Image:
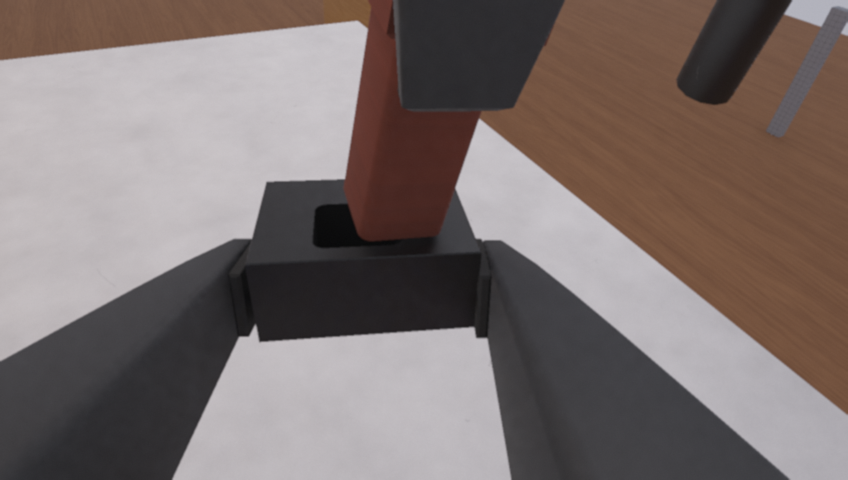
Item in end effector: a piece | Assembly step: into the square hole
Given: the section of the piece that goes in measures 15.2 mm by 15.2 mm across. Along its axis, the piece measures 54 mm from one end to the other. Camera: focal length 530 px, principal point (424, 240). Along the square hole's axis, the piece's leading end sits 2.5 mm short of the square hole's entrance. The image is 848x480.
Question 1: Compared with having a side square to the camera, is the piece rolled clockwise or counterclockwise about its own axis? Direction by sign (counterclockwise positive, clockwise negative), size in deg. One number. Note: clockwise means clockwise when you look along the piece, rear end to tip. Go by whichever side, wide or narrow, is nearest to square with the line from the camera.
+25
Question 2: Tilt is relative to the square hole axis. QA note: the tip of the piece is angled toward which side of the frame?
Left
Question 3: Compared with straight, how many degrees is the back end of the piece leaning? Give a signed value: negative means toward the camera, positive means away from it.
-13°
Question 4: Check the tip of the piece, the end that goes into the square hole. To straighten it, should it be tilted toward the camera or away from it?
Toward the camera
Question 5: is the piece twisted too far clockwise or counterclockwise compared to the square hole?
counterclockwise
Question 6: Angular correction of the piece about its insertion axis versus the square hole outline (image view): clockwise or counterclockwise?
clockwise
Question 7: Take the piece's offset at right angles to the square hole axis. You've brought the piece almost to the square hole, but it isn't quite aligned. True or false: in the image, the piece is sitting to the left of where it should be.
False
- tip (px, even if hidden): (390, 212)
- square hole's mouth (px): (356, 223)
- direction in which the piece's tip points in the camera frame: [-0.22, 0.69, 0.68]
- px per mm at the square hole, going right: 5.5
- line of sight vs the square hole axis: 59°
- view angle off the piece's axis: 49°
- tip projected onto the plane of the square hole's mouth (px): (390, 223)
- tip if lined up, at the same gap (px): (356, 211)
